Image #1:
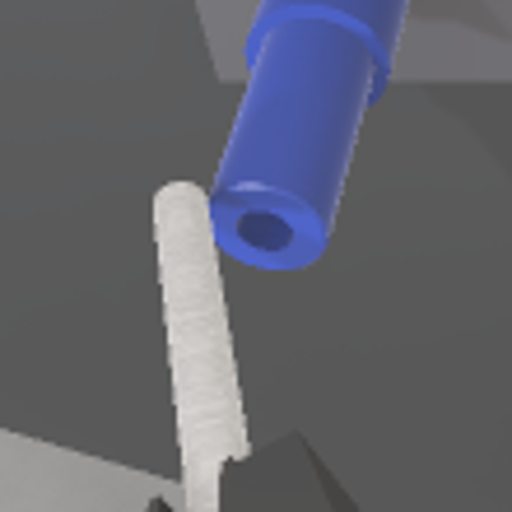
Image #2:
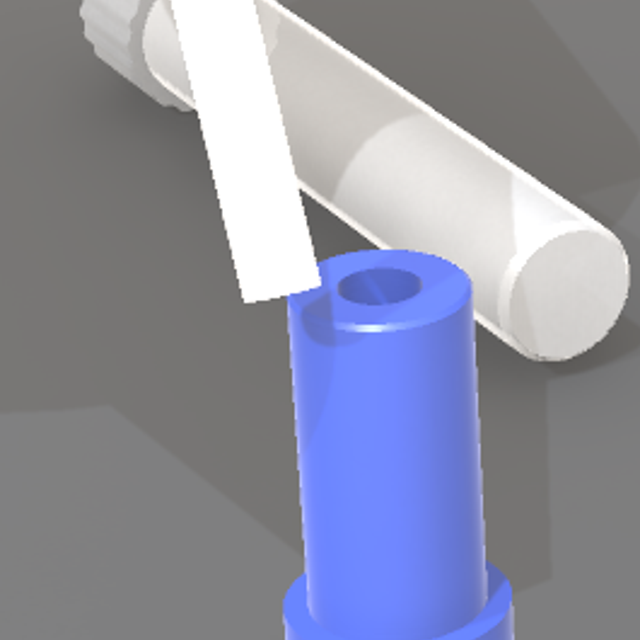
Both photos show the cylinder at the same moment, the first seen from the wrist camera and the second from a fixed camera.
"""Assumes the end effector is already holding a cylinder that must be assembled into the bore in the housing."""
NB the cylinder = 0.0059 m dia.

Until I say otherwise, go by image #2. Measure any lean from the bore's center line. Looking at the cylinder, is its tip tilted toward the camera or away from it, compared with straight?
toward
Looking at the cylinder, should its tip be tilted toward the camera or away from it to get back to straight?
away
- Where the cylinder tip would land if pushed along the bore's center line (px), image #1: (188, 181)
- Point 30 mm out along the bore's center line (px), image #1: (195, 456)
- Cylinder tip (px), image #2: (282, 293)
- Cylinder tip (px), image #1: (180, 204)
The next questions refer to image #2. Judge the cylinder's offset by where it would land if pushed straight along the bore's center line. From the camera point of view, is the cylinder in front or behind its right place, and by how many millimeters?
In front, 7.6 mm
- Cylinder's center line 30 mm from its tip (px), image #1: (207, 395)
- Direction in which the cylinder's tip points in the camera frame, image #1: [-0.11, -0.65, 0.75]
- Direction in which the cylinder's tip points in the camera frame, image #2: [0.21, 0.97, 0.11]
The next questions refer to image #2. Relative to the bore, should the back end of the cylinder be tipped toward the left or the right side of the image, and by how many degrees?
Toward the right side, 10 degrees
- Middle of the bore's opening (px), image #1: (264, 231)
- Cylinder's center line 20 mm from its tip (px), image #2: (220, 33)
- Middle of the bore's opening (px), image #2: (379, 286)
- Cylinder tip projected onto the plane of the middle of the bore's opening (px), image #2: (285, 335)
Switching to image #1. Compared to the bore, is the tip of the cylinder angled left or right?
Left.
